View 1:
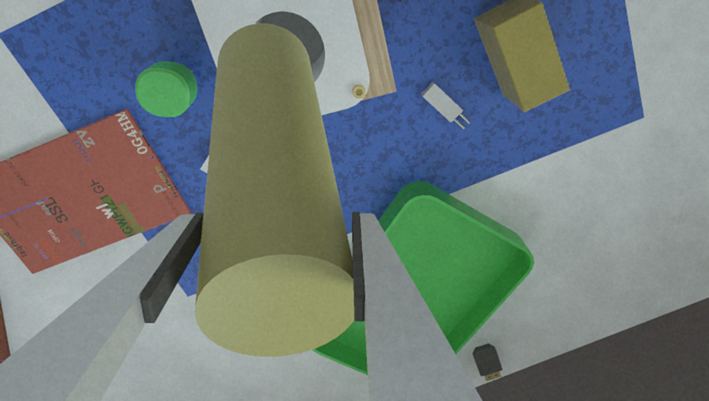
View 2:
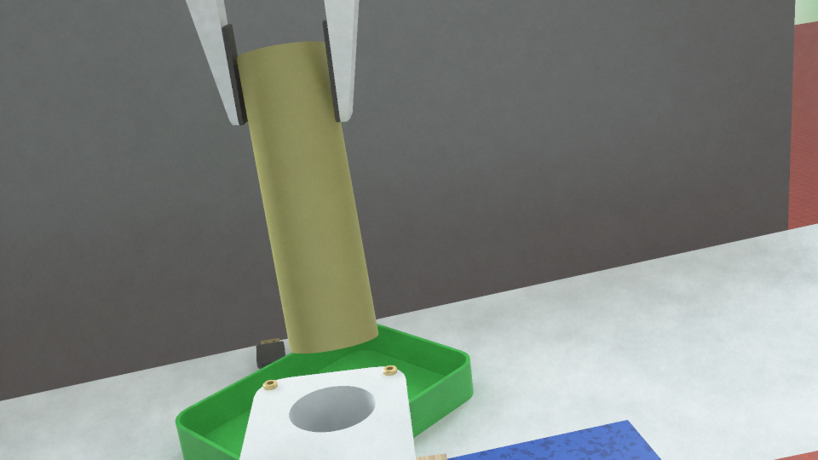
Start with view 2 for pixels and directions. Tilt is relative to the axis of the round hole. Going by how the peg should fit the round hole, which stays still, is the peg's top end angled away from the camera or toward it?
The top end is angled 16 degrees away from the camera.
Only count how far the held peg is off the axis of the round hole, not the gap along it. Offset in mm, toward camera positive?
1.7 mm
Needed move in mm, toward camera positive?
-1.7 mm
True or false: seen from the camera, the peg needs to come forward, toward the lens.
False
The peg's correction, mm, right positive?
-4.2 mm
